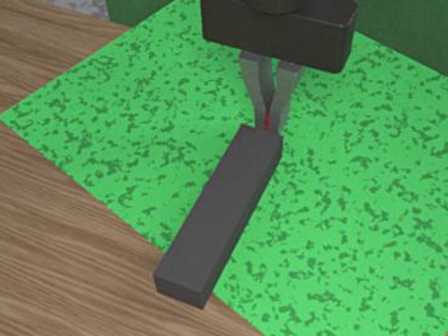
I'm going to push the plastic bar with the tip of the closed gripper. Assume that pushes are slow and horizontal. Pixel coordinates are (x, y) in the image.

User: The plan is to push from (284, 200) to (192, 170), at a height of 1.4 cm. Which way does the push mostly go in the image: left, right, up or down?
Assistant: left

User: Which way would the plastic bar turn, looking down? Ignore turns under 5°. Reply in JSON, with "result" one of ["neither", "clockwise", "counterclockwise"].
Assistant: {"result": "counterclockwise"}
